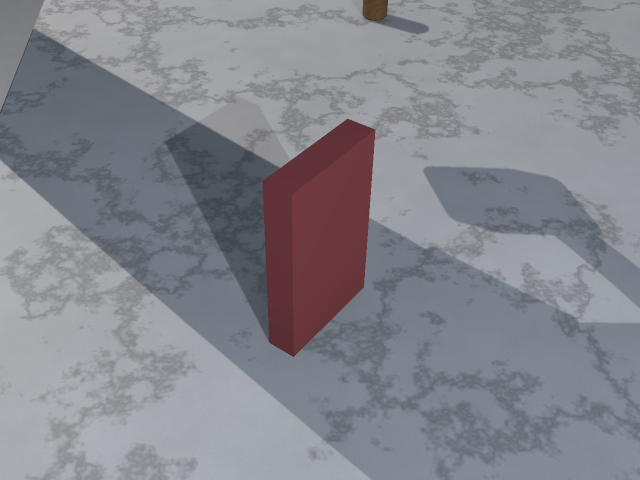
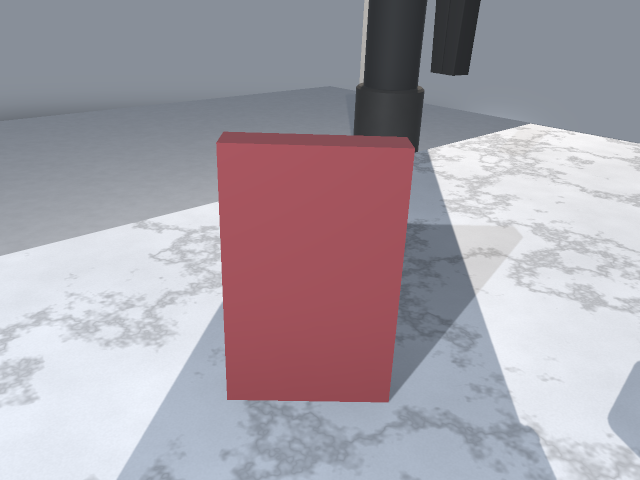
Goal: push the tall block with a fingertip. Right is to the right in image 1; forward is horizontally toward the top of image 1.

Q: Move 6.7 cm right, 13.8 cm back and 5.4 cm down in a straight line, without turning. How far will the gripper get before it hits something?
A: About 14.8 cm
